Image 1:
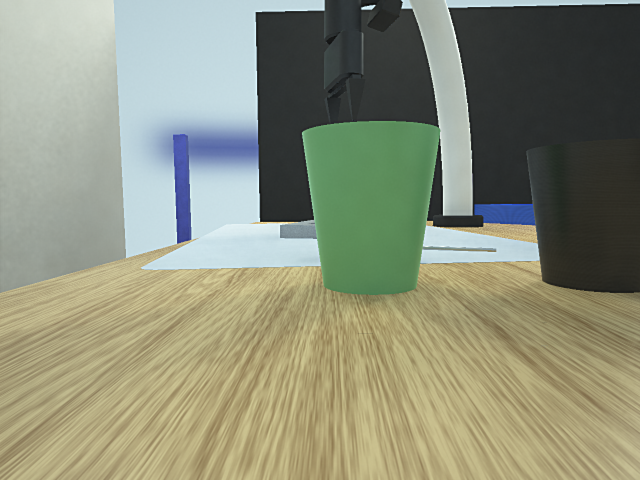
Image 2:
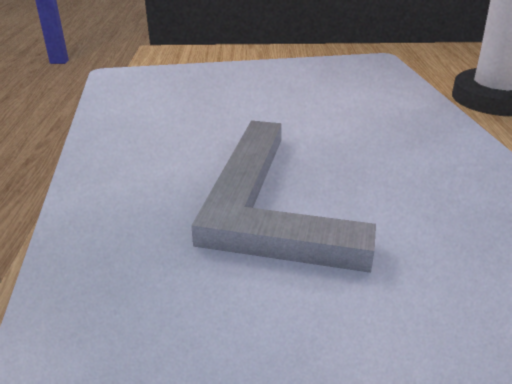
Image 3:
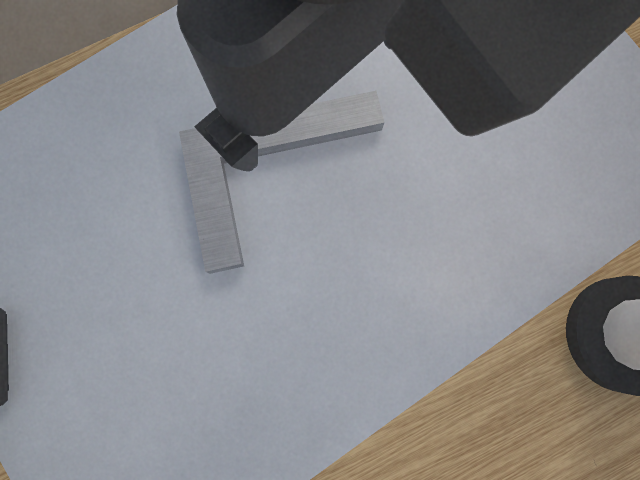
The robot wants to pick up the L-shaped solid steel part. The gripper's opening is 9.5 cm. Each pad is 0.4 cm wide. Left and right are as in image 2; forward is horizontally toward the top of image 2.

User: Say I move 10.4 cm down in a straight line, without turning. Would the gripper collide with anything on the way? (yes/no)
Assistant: no
